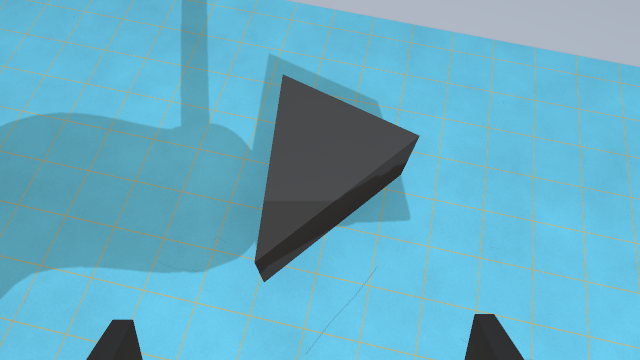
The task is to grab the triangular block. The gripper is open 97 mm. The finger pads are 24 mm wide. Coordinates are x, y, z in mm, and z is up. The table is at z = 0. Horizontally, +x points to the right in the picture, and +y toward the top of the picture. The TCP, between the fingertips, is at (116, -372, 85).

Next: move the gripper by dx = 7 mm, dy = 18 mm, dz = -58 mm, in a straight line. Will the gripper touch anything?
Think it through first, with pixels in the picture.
Path of the gripper's tip: (306, 347) to (321, 309)
Height above the table: 85 mm to 27 mm
Nothing is in the way.
Answer: No.

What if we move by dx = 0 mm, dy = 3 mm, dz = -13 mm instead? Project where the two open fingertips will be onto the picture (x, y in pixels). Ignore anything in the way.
(157, 341) and (452, 336)
